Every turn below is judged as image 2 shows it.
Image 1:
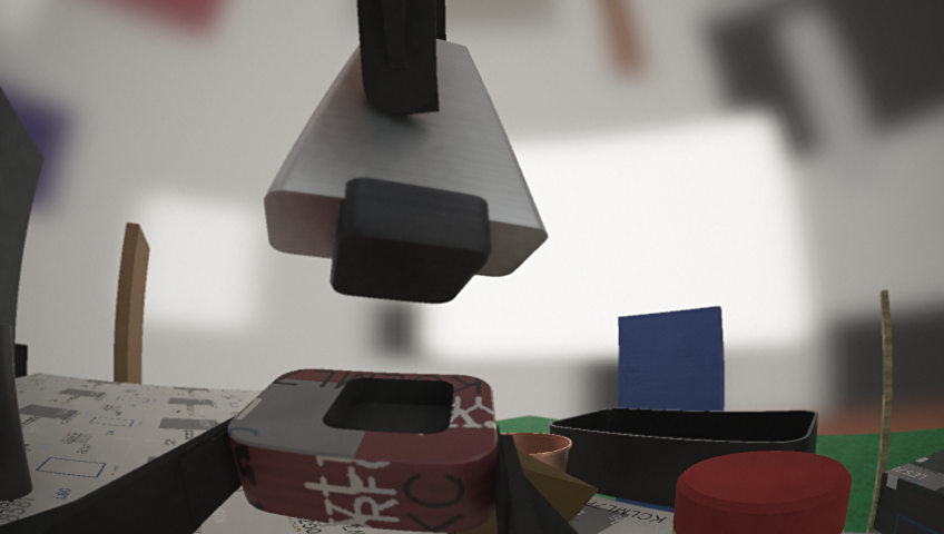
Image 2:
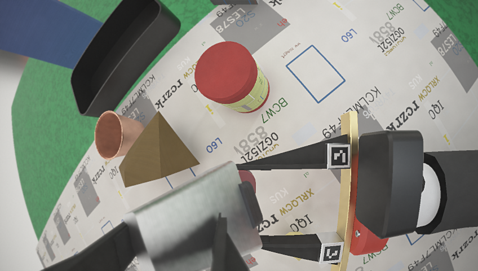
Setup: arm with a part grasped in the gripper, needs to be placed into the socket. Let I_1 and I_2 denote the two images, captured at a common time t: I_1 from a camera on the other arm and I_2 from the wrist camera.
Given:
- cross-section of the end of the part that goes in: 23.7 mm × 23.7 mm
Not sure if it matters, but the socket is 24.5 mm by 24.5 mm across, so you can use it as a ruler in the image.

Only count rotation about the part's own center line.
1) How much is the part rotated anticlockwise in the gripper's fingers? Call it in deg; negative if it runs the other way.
+22
